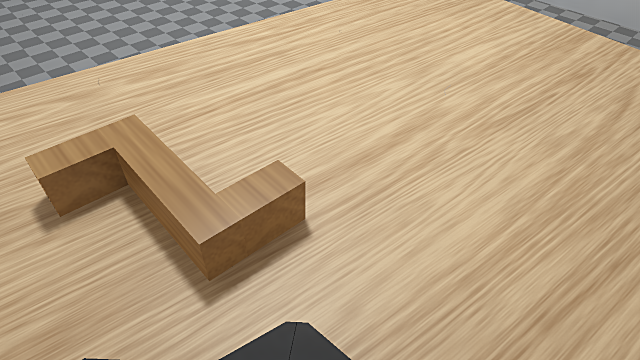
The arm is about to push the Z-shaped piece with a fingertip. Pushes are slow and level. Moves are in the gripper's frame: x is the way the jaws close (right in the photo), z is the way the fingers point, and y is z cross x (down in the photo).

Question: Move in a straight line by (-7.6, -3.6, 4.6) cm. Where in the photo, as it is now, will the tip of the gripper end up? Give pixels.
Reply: (154, 212)

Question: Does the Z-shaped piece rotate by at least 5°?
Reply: Yes.
